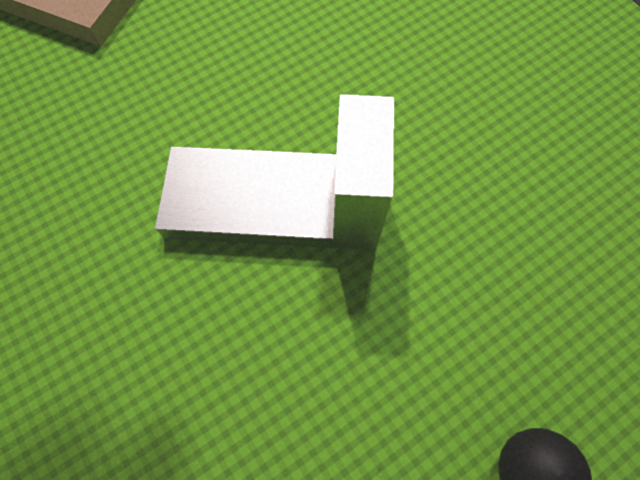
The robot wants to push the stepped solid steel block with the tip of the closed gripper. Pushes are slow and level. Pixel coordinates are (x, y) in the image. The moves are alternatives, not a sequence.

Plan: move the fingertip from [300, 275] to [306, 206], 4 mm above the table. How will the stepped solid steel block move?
It slides along with almost no turn.

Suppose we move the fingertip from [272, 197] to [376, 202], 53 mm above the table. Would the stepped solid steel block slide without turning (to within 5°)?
No.

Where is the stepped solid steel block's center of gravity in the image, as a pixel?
[306, 188]

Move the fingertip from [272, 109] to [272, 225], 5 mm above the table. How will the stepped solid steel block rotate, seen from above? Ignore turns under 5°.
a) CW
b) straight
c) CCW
c

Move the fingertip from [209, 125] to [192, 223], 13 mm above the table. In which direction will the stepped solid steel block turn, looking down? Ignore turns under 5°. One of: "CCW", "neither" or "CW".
CCW

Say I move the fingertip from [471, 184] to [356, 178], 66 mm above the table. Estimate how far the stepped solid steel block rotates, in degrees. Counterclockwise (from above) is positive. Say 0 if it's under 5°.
-6

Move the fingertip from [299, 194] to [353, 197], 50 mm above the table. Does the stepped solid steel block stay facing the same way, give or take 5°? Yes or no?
No
